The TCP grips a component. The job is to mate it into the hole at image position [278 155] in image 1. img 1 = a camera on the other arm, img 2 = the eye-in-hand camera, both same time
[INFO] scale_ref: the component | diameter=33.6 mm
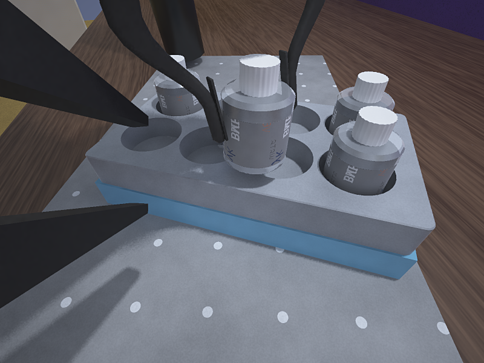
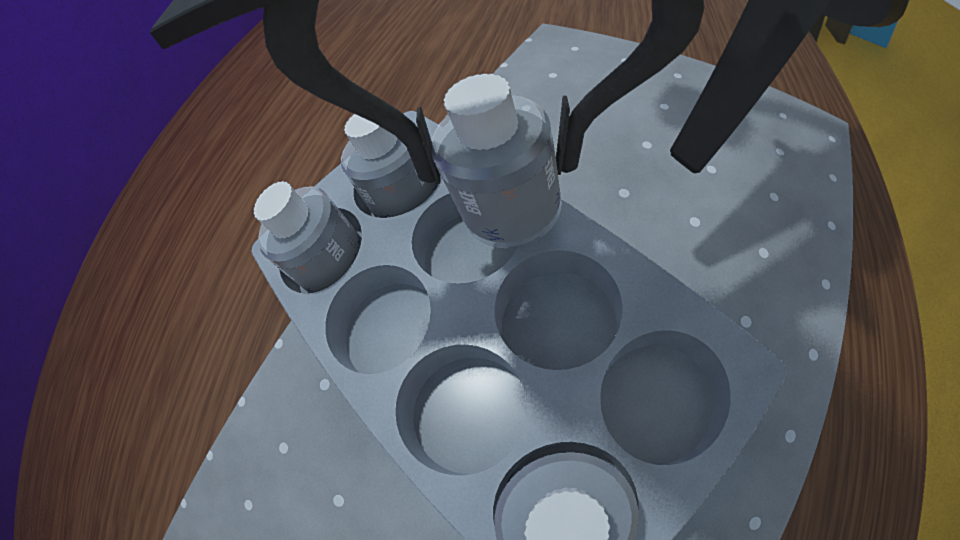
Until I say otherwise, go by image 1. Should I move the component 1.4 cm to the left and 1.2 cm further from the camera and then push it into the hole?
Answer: No. That move goes the wrong way. Swing the component's top 2° to the left, pivoting on its bottom. Move the component 1.4 cm to the right and 1.2 cm further from the camera. Then slide it straight in.
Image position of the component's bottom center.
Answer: [254, 156]
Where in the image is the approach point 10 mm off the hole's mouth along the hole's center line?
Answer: [280, 141]
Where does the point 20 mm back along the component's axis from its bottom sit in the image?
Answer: [256, 124]
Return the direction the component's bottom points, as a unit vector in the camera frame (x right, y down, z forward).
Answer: [-0.01, 0.72, 0.69]
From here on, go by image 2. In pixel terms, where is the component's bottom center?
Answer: [512, 208]
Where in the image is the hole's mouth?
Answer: [465, 232]
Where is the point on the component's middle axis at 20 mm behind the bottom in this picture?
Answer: [500, 170]
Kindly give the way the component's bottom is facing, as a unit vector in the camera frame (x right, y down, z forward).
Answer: [0.24, 0.46, 0.85]
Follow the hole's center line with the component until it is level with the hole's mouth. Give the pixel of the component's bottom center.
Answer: [515, 222]
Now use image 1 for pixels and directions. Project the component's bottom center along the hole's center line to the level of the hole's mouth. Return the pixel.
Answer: [254, 167]
